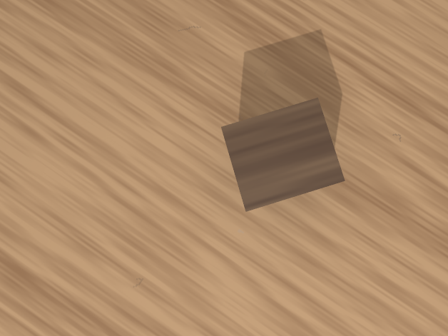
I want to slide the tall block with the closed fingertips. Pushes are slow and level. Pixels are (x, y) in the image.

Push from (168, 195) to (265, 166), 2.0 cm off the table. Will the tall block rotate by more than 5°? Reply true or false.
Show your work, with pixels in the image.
In the image, it goes mostly right.
The center of mass is at (282, 159).
The push's line passes through the center of mass.
Pushing right, through the center of mass, slides it with almost no turn.
Answer: false
